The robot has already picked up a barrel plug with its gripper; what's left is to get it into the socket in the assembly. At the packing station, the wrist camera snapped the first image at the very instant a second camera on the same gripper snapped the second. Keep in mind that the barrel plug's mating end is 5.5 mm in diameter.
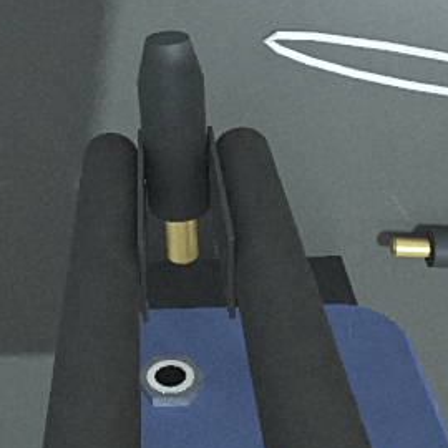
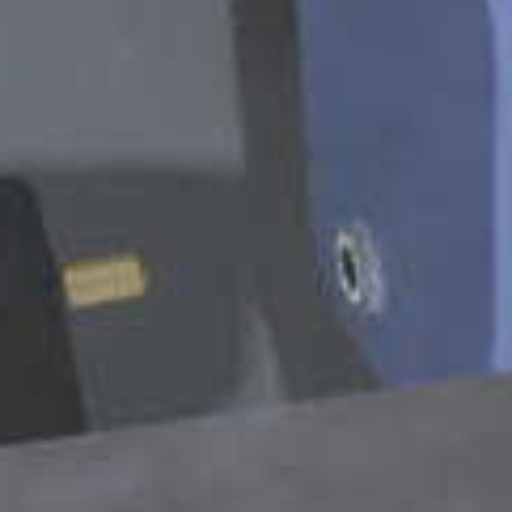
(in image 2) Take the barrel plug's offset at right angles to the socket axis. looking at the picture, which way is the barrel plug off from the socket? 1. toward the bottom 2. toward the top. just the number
2
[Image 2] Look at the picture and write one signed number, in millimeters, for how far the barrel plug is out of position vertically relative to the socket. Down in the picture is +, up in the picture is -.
-4 mm
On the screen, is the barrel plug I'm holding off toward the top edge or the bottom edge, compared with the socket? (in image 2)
top
